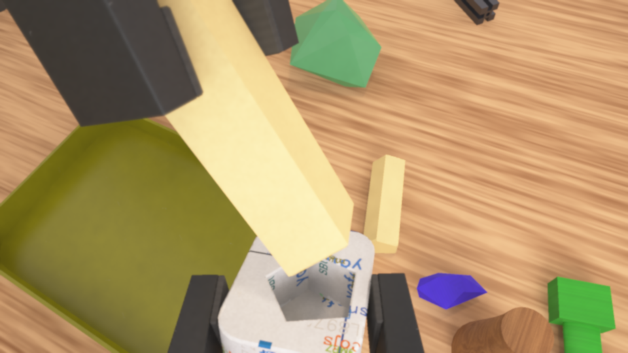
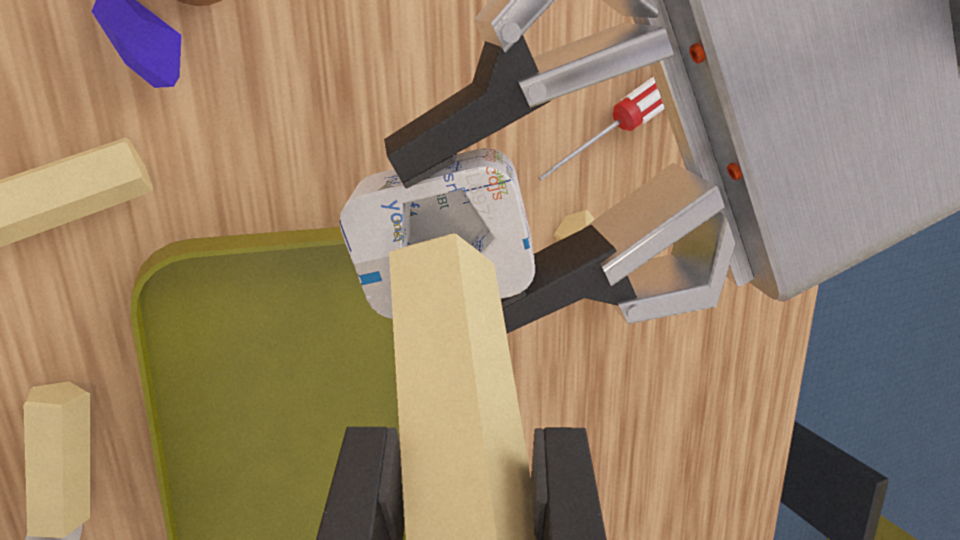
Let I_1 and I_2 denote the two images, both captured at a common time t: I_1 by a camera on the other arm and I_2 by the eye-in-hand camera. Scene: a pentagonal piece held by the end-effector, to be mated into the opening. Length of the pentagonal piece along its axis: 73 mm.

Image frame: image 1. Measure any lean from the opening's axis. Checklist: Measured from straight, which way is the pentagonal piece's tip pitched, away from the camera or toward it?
The tip is pitched 5° toward the camera.
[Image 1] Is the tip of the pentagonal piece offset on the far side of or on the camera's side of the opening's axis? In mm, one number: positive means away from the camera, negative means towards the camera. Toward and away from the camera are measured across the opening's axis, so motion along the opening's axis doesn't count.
0.1
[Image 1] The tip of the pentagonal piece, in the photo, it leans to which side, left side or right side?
right
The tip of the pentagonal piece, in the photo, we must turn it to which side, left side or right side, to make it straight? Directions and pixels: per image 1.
left
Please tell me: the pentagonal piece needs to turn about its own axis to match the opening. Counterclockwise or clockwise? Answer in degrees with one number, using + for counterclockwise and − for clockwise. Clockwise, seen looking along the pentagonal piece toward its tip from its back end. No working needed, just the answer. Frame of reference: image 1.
-3
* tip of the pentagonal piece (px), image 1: [315, 238]
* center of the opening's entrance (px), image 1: [313, 285]
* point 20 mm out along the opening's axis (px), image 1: [315, 232]
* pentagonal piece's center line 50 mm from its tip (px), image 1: [199, 70]
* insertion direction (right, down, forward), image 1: [-0.03, 0.83, 0.56]
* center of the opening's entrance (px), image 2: [443, 235]
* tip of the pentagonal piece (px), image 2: [437, 264]
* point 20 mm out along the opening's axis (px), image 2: [437, 268]
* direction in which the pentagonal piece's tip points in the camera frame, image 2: [-0.13, -0.82, 0.55]
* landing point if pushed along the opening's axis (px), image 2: [443, 235]
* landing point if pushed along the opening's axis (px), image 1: [313, 285]
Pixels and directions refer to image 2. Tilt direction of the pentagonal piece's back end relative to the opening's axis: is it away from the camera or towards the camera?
away
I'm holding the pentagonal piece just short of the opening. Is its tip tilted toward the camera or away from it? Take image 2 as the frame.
Toward the camera.
